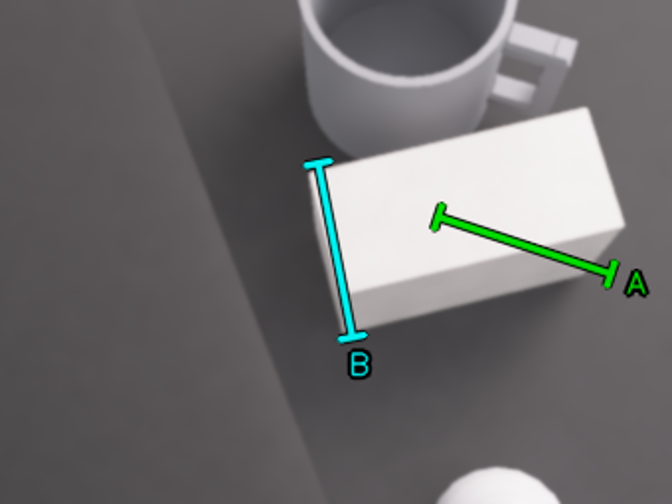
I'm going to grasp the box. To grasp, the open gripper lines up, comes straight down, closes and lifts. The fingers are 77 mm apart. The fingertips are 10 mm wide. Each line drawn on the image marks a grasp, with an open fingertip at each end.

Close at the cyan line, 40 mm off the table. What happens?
It's held firmly, and lifts cleanly.
